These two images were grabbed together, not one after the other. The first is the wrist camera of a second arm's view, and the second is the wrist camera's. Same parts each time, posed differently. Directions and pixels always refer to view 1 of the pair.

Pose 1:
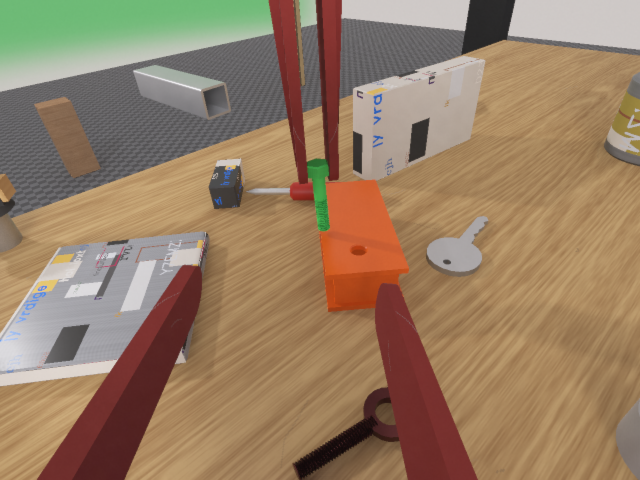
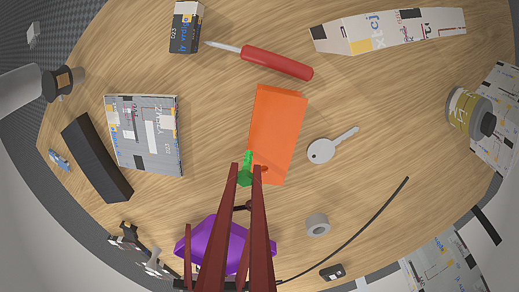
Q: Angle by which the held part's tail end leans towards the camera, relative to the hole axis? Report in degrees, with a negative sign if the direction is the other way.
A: -2
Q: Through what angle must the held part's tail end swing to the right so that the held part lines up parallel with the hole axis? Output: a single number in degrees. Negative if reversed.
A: 3
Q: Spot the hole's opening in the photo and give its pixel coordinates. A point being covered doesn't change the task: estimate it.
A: [358, 249]
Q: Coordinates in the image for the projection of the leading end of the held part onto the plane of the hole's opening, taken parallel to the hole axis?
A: [324, 232]
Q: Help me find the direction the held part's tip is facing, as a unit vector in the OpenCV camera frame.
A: [0.10, 0.81, 0.58]

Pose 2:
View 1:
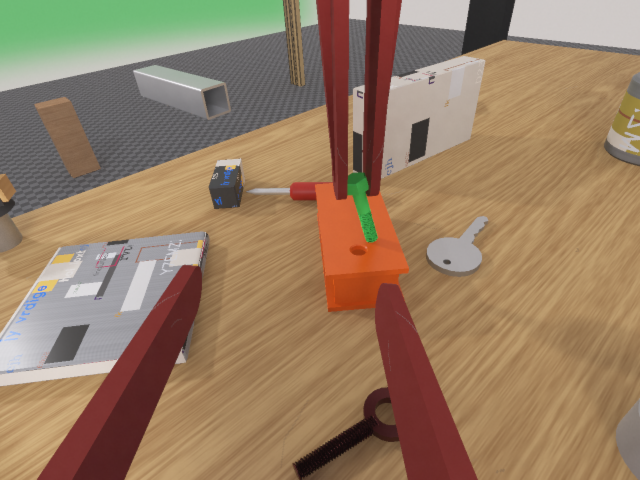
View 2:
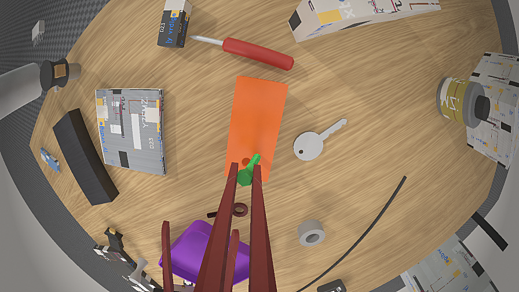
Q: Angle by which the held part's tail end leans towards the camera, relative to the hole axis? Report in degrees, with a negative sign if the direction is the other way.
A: 4
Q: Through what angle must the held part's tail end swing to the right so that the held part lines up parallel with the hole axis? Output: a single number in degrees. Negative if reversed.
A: 14
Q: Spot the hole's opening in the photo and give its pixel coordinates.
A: [358, 249]
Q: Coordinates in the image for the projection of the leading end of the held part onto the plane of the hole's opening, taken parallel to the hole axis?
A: [371, 239]
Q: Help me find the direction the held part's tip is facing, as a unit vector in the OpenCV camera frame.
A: [0.29, 0.73, 0.62]

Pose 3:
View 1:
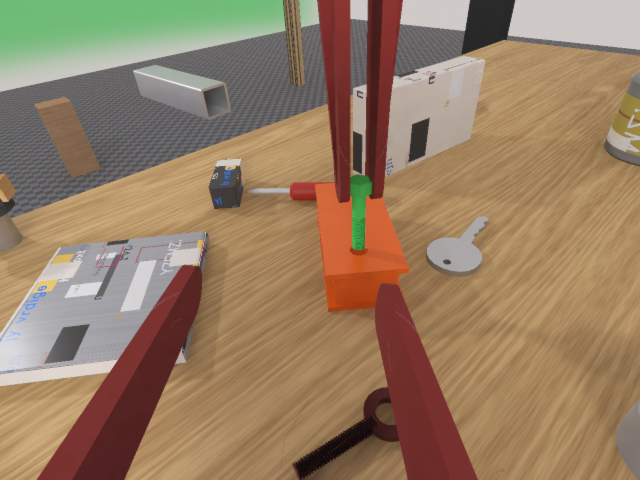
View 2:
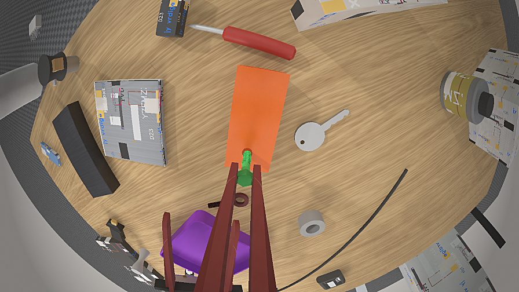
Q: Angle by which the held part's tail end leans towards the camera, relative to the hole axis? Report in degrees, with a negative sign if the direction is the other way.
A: 0
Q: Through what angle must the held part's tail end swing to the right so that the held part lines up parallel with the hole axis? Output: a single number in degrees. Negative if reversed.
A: 0
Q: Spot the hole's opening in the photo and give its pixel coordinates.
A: [358, 249]
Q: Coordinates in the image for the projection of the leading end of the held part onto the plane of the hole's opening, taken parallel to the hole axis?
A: [358, 249]
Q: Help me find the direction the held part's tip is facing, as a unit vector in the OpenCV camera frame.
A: [0.06, 0.79, 0.61]

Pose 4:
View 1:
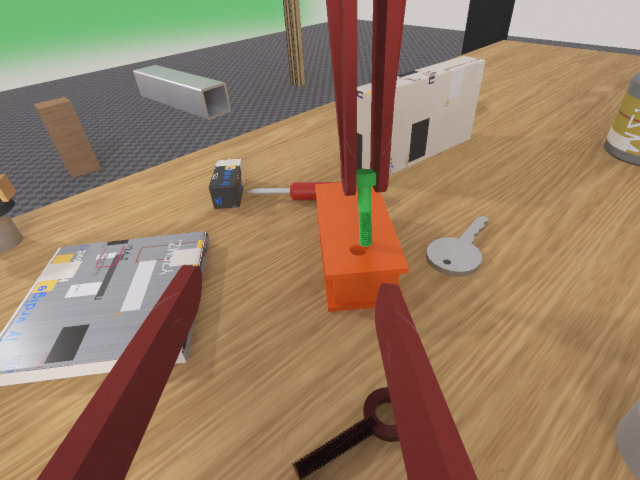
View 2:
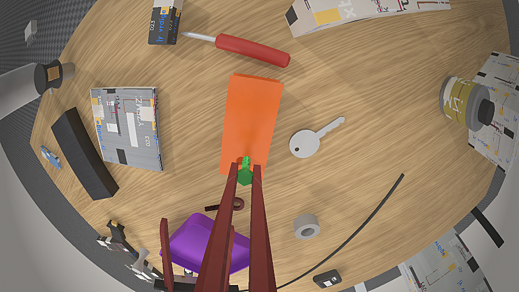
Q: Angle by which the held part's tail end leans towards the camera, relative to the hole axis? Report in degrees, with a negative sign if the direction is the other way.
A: -11
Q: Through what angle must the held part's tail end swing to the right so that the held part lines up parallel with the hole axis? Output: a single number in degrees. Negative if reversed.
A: 3
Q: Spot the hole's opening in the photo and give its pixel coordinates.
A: [358, 249]
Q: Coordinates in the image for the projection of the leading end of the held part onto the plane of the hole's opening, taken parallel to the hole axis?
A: [365, 245]
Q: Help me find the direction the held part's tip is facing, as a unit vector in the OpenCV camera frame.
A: [0.08, 0.89, 0.44]

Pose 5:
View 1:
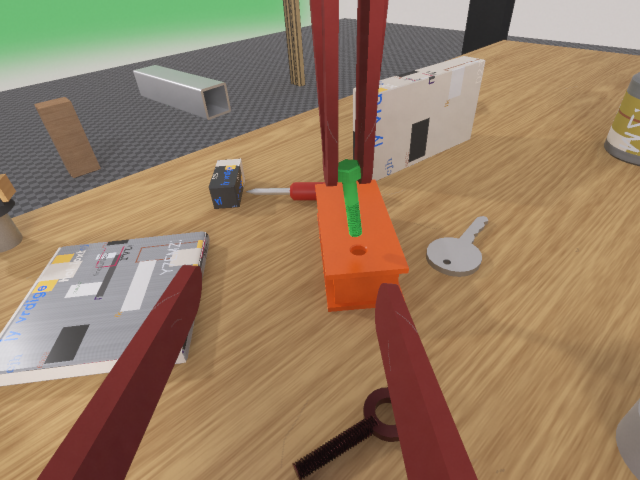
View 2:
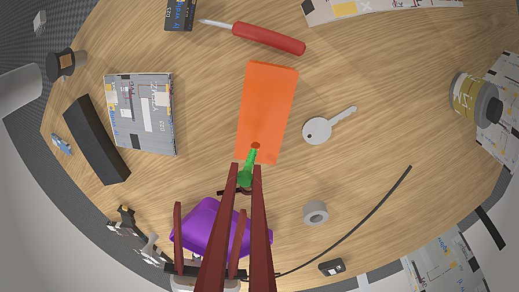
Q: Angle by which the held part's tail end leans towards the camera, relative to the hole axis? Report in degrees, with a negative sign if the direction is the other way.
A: 2
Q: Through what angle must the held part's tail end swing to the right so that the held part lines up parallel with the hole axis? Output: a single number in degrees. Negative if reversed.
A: 6
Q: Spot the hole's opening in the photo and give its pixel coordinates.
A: [358, 249]
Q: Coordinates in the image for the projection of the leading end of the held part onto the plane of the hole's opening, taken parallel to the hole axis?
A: [355, 249]
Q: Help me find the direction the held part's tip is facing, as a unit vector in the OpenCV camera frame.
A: [0.16, 0.77, 0.62]
